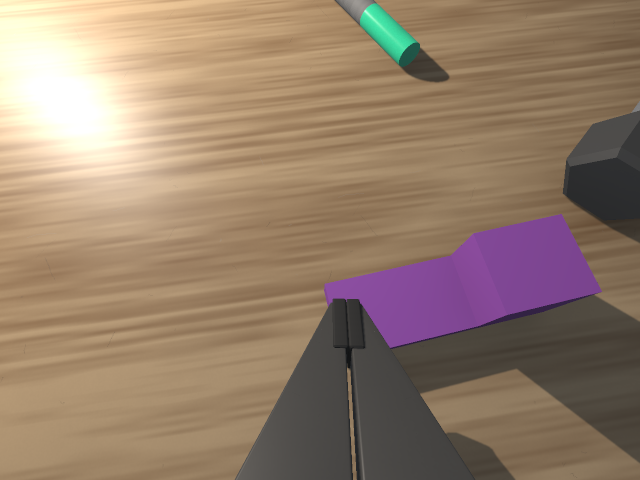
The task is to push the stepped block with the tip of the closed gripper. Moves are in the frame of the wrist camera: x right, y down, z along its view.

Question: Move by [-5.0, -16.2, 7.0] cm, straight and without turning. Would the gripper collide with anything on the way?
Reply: No.

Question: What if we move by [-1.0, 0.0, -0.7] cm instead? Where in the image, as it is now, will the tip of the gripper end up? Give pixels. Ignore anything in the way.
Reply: [318, 312]

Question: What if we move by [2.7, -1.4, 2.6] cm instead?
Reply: [400, 267]
